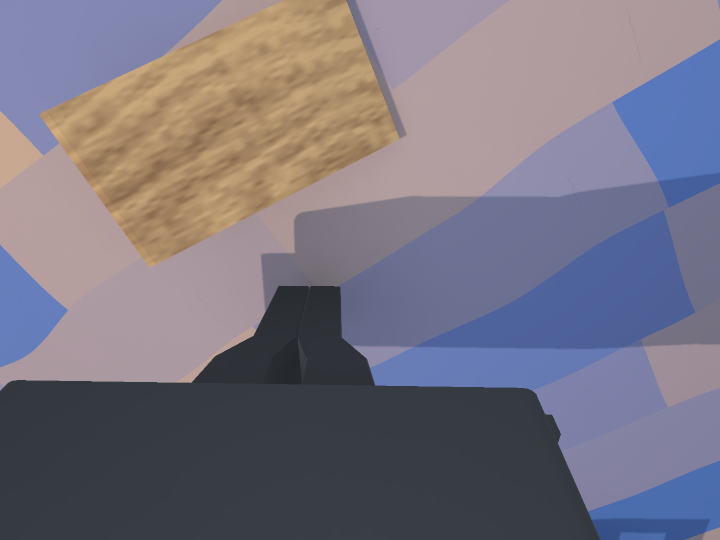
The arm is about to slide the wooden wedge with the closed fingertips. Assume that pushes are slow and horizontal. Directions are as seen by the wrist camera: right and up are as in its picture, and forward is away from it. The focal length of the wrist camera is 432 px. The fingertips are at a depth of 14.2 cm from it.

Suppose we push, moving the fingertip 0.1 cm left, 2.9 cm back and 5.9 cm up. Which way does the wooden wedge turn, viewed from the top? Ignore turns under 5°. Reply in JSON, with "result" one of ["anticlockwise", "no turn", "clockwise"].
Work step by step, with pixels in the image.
The push goes from [311, 313] to [293, 97].
In the image, it goes mostly up.
The center of mass is at [213, 139].
The push's line passes right of the center of mass.
Pushing up, right of the center of mass, turns it counterclockwise.
Answer: {"result": "anticlockwise"}

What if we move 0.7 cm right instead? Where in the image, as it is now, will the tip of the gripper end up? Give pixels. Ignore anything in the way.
[331, 313]
